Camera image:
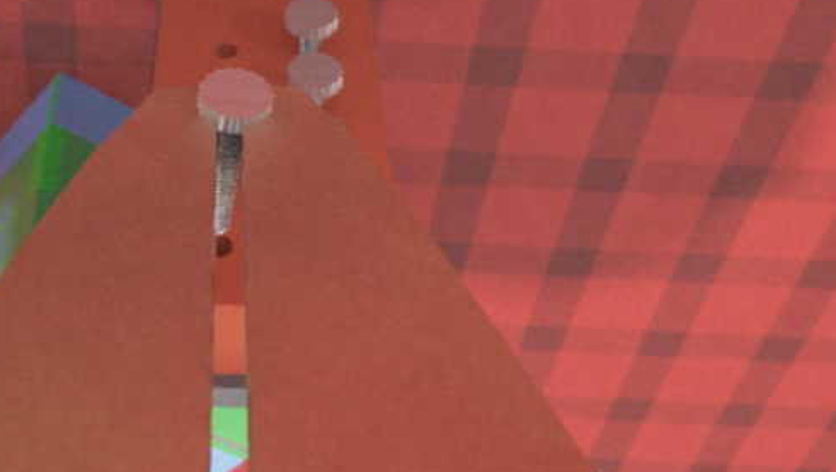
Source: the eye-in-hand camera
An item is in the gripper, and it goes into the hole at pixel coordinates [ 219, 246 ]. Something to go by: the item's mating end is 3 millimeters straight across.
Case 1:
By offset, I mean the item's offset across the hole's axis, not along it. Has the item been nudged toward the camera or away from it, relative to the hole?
Toward it
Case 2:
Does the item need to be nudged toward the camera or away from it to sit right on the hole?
Away from it
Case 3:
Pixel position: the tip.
[215, 224]
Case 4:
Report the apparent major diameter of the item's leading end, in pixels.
28 px
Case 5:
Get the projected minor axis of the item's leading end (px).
22 px
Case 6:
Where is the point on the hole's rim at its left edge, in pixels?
[205, 246]
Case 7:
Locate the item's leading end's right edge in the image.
[229, 225]
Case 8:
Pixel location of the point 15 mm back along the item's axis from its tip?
[231, 123]
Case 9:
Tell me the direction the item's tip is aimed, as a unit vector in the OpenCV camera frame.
[-0.11, 0.75, 0.66]
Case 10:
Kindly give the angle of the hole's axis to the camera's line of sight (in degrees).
40°
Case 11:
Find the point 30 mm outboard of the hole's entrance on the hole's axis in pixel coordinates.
[218, 55]
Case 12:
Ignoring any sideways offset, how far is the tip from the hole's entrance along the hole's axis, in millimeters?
13.7 mm
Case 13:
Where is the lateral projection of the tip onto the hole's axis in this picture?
[219, 166]
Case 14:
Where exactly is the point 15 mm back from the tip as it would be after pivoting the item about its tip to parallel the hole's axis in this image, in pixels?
[214, 122]
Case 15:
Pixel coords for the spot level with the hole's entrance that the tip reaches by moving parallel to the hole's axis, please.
[216, 304]
